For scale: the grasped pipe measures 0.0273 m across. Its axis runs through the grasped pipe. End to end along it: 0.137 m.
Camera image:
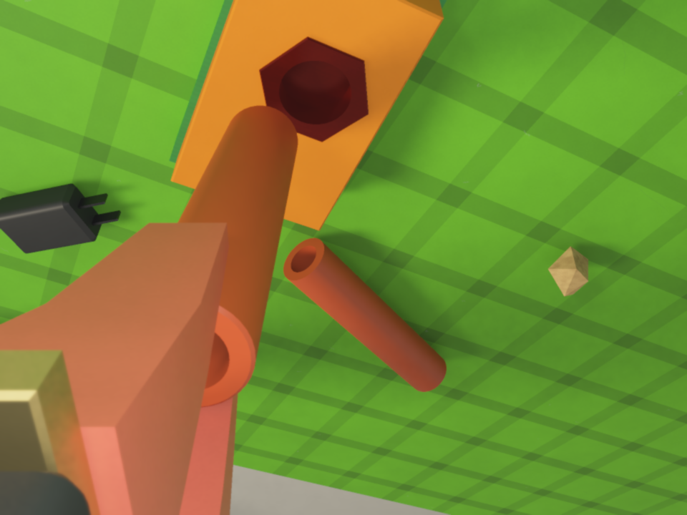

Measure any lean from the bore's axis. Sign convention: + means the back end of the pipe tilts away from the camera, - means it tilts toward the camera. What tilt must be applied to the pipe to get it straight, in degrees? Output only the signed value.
+16

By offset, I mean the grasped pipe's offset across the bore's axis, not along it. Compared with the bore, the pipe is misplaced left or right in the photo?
Left

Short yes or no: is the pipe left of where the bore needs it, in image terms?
Yes

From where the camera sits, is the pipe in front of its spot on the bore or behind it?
behind

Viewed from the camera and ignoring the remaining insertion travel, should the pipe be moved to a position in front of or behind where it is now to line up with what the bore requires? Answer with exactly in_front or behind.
in_front

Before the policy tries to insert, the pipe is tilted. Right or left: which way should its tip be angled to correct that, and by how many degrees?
Left, 3 degrees

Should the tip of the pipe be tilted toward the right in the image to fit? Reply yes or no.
no
